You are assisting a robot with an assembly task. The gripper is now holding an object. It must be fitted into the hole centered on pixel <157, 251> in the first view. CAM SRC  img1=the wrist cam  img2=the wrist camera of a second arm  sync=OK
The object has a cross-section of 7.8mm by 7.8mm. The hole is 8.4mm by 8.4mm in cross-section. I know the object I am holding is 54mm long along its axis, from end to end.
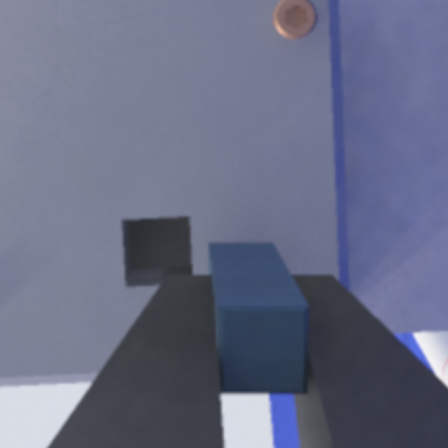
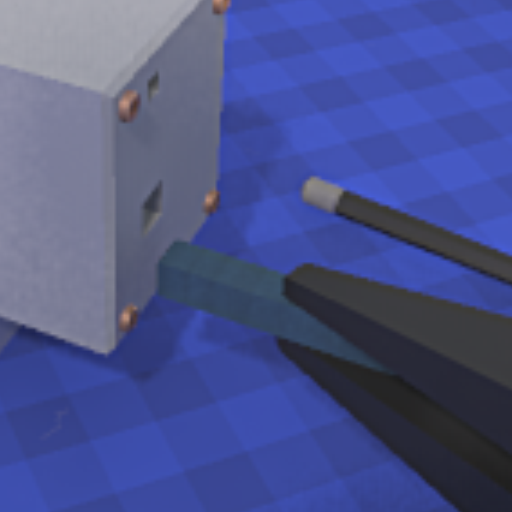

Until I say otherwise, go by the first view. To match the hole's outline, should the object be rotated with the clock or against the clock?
against
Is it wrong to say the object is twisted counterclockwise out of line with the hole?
Yes
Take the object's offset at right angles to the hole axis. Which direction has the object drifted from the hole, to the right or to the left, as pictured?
It has drifted to the right.
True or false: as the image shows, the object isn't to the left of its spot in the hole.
True
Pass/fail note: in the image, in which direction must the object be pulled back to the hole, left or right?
Left
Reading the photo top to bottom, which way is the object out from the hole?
Toward the bottom
